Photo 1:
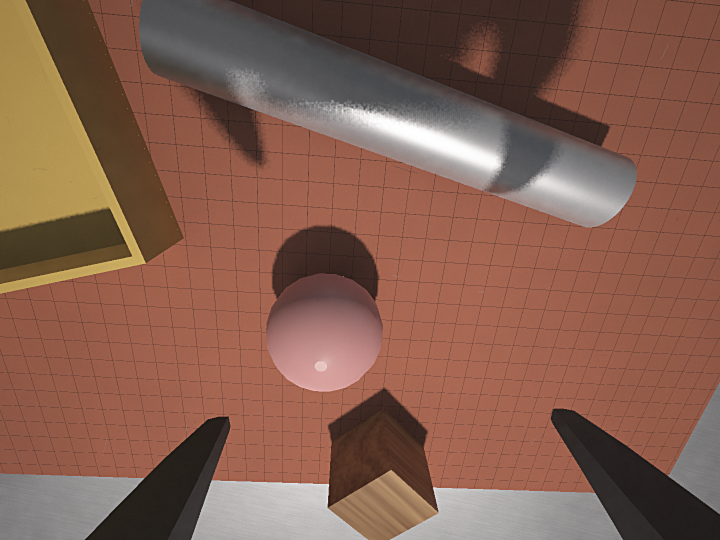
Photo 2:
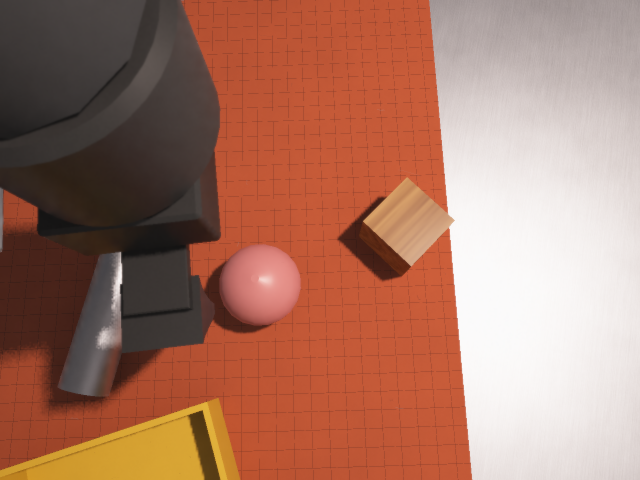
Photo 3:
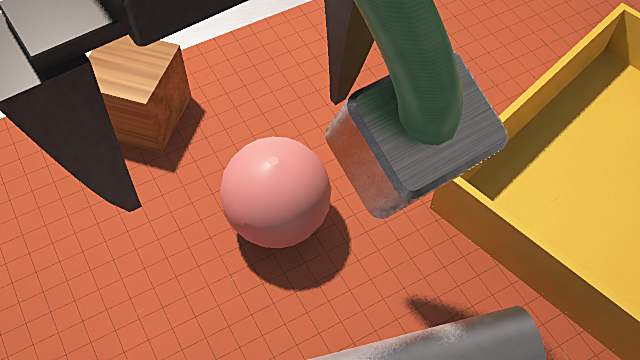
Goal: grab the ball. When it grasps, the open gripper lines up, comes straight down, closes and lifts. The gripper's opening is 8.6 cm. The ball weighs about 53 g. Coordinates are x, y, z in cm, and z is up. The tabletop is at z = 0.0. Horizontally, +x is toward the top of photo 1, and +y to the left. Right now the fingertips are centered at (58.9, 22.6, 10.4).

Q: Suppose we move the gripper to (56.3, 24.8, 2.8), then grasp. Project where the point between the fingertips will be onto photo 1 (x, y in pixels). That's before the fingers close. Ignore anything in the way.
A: (328, 343)

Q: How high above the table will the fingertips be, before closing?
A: 2.8 cm

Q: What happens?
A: It's held firmly, and lifts cleanly.

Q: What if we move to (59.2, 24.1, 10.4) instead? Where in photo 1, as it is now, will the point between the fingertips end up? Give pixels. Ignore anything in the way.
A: (335, 410)

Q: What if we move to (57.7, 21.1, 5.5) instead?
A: (414, 349)
